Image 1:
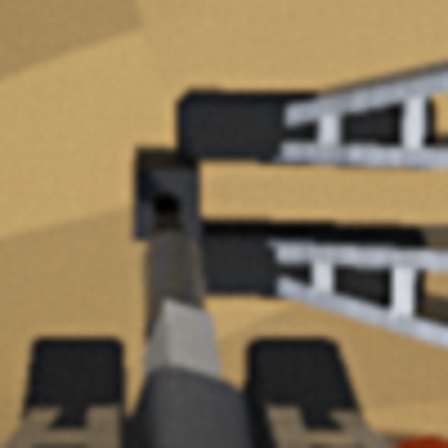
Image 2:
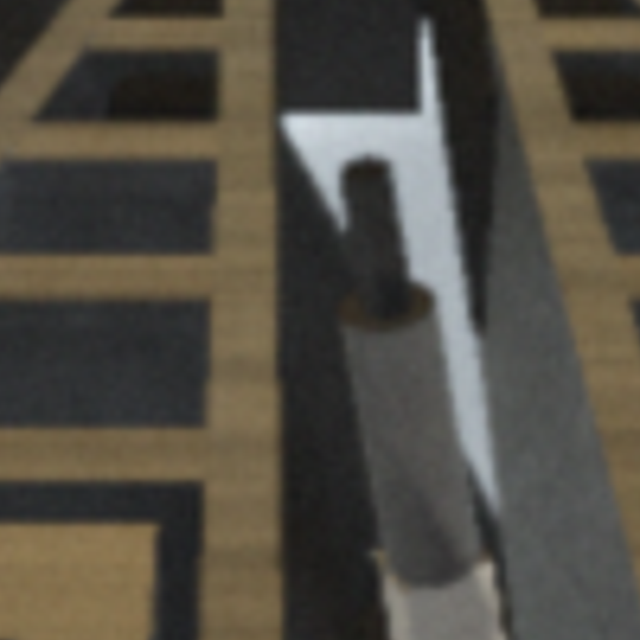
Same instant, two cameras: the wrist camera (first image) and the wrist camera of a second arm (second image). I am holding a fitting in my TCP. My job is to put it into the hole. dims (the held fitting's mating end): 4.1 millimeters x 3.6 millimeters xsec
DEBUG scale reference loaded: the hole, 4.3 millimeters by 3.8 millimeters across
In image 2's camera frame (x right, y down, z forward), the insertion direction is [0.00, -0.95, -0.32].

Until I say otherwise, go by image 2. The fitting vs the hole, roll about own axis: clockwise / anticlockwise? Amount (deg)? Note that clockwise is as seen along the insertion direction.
Unclear from this view: somewhere between 34° clockwise and 0°. A closer look or another angle would help.

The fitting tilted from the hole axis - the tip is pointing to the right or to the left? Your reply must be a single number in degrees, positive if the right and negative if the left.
-10
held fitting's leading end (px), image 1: (167,226)
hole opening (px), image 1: (166,206)
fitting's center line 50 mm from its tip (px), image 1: (184,417)
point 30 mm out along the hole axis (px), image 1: (169,254)
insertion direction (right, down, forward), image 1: [0.01, -0.25, 0.97]
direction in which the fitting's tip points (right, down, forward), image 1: [-0.01, -0.41, 0.91]
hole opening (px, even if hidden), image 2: (346,84)
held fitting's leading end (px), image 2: (364,168)
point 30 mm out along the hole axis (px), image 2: (340,451)
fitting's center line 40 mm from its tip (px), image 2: (447,635)
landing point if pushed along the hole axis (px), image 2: (365,84)
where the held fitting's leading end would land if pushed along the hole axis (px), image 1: (166,216)
